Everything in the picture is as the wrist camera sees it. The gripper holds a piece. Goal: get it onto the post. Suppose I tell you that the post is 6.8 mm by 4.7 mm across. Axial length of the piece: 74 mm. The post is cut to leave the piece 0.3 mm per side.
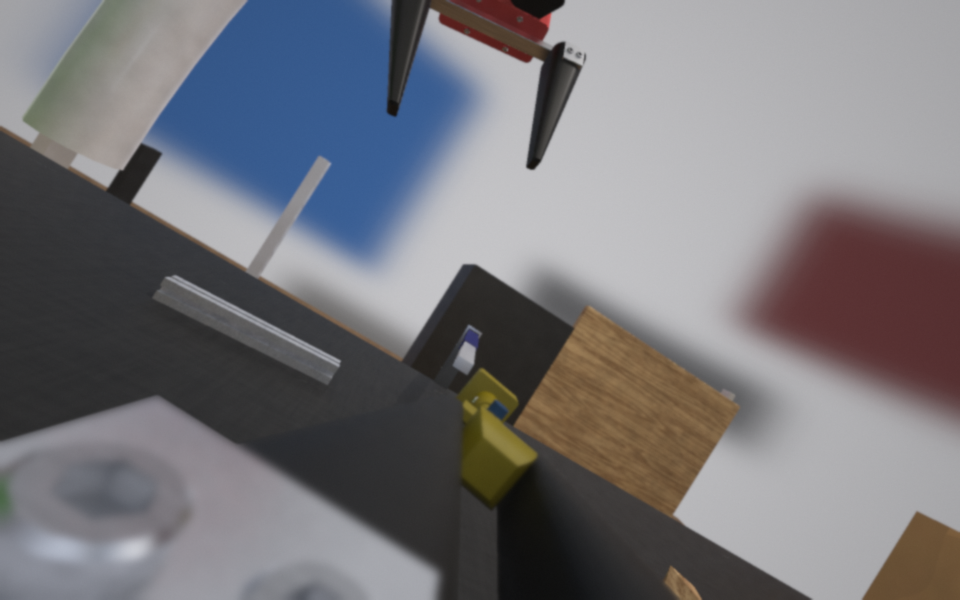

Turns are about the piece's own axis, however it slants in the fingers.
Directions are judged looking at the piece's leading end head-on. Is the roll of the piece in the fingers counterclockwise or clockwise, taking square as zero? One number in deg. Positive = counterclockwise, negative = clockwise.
7.8

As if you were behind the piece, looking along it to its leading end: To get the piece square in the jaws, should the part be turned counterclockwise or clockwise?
Counterclockwise
